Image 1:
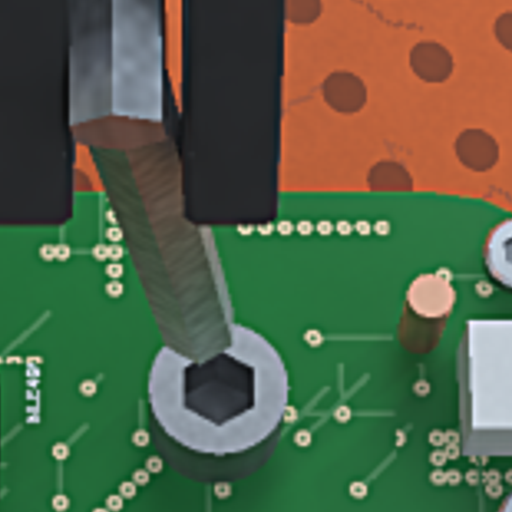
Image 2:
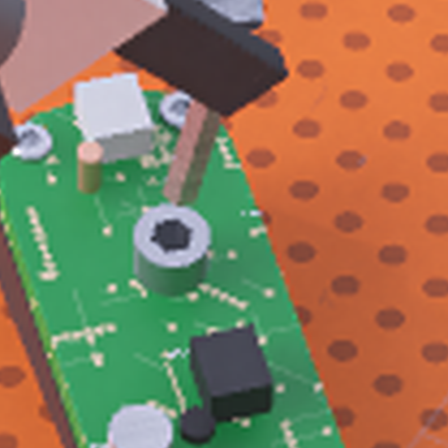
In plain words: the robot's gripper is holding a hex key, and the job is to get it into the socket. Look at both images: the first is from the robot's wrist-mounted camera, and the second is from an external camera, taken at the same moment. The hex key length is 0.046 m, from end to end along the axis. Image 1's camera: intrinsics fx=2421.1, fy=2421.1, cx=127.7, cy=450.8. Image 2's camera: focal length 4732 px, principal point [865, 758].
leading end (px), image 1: [199, 328]
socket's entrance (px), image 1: [218, 387]
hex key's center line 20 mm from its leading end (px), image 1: [168, 234]
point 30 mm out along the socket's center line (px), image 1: [237, 210]
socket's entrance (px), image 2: [172, 235]
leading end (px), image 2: [180, 192]
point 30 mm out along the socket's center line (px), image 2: [178, 97]
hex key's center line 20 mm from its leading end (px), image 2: [205, 111]
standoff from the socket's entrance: 12 mm
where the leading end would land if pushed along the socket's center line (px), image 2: [177, 245]
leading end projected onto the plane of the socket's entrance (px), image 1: [194, 391]
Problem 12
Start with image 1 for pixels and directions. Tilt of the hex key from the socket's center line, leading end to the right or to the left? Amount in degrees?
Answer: 6° right
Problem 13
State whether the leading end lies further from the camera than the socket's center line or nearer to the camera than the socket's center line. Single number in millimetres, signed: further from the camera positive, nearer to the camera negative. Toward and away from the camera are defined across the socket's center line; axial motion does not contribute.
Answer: 0
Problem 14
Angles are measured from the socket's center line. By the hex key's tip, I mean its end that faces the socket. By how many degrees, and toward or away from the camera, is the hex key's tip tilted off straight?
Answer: 6 degrees, away from the camera.
